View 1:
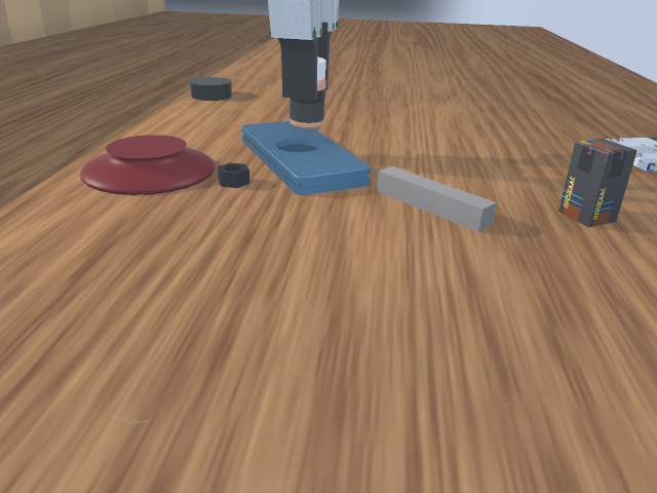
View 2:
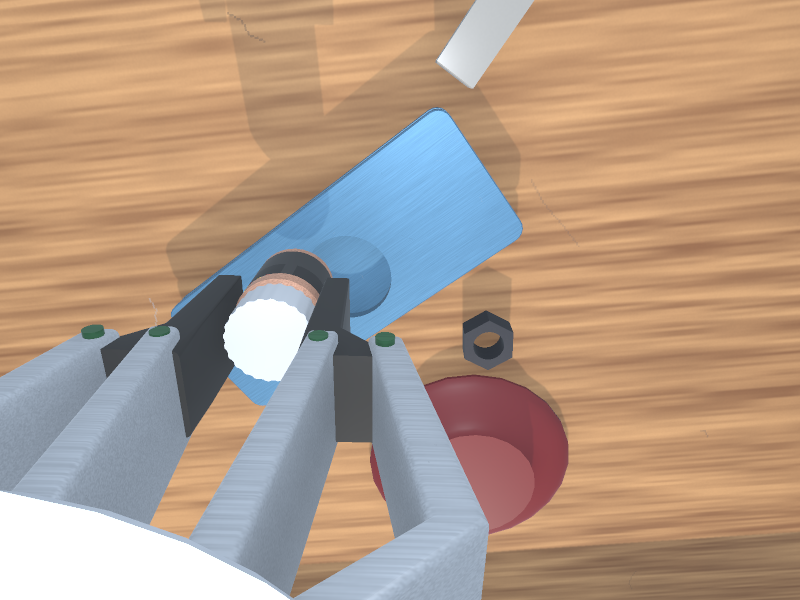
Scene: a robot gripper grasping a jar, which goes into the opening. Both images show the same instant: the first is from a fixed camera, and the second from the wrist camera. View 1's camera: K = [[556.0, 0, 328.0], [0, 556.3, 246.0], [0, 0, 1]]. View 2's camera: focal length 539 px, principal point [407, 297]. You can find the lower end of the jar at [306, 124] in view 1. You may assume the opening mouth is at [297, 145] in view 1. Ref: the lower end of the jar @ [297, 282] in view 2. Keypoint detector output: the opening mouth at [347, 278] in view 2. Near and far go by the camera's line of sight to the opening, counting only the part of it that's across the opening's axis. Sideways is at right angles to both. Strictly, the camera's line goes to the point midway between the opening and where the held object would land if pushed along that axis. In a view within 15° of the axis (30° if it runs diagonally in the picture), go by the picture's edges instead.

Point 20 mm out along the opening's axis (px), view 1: [297, 118]
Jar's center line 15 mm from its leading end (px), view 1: [307, 104]
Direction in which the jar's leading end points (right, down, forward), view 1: [-0.05, 0.86, 0.50]
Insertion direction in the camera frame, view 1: [-0.03, 0.89, 0.46]
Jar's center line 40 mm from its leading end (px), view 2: [274, 330]
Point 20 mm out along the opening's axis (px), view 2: [341, 299]
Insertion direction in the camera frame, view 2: [0.01, -0.39, 0.92]
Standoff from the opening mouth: 12 mm
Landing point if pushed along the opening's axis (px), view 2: [303, 271]
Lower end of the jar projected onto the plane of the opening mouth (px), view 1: [306, 139]
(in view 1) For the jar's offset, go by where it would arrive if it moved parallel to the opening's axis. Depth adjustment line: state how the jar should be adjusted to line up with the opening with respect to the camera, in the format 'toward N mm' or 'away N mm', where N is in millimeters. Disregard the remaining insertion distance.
toward 15 mm
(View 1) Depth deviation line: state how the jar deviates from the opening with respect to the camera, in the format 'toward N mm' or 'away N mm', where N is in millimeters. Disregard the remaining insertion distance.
away 15 mm
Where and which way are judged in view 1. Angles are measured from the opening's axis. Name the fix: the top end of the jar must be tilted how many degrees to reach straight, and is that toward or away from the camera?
3 degrees away from the camera
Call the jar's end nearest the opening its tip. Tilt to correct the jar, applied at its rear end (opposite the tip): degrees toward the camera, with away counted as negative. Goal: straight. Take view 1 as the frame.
-3°
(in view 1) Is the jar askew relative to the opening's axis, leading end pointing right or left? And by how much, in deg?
Left, 1°
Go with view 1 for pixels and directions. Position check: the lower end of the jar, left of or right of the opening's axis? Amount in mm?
Right, 7 mm
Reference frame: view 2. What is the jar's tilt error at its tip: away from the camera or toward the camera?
The tip is off by 3° away from the camera.
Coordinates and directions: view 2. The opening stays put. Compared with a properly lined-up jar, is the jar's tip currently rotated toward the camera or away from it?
The tip is rotated 3° away from the camera.
